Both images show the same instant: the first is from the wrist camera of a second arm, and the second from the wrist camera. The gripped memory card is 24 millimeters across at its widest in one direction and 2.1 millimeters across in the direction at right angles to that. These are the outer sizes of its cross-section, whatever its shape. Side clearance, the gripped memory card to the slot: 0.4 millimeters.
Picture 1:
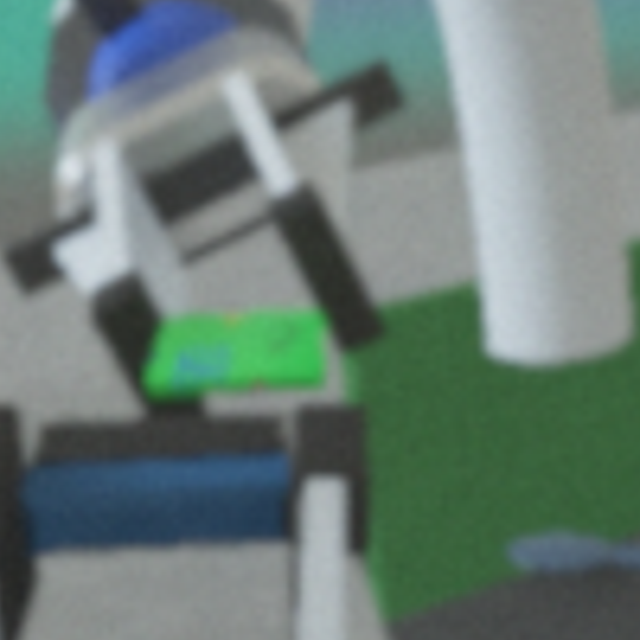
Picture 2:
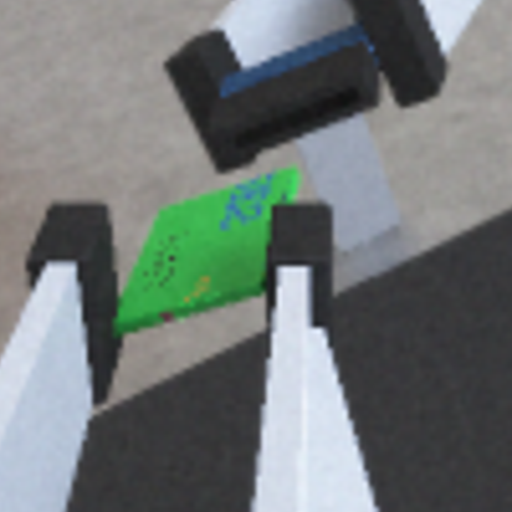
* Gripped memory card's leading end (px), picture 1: (235, 386)
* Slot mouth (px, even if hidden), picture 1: (165, 442)
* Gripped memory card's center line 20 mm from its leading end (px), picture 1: (242, 341)
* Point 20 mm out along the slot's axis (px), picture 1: (168, 389)
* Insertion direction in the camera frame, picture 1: [0.10, 0.36, -0.93]
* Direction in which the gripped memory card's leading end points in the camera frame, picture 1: [0.04, 0.36, -0.93]
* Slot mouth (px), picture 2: (292, 120)
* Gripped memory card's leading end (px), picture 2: (229, 192)
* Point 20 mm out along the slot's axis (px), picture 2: (281, 176)
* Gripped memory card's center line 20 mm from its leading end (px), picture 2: (204, 262)
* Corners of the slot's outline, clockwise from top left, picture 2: (224, 138), (355, 86), (362, 101), (231, 152)
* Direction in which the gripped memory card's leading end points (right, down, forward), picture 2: [0.10, -0.55, 0.83]
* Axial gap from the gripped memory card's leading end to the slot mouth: 19.4 mm
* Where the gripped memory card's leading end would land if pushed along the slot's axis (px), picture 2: (244, 137)
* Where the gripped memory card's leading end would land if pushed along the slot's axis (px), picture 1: (238, 437)

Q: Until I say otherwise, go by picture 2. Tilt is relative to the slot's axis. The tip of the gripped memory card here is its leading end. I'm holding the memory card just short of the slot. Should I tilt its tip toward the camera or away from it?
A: Away from the camera.

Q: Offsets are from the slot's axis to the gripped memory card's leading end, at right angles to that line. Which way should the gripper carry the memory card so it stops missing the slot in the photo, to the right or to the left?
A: It should carry it to the right.

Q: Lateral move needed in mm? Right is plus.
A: 7.3 mm

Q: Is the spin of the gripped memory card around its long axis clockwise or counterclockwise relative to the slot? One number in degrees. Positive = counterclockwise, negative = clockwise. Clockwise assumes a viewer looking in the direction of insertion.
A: -2

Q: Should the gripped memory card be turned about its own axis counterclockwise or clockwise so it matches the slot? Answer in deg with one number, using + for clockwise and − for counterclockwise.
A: -2

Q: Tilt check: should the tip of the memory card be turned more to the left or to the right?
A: left

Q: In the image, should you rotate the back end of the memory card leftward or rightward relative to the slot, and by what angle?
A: Rightward, 3°

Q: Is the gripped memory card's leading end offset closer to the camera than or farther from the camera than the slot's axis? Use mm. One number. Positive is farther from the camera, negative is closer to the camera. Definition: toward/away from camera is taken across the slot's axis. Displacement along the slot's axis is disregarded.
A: +5.3

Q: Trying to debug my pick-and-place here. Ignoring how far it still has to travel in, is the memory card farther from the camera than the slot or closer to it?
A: Farther

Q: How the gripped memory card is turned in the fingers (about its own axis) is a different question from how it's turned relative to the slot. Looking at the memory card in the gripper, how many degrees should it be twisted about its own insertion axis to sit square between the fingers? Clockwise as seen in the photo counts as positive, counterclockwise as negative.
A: 23°

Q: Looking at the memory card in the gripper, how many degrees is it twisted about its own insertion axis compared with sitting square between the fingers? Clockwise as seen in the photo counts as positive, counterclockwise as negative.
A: -23°
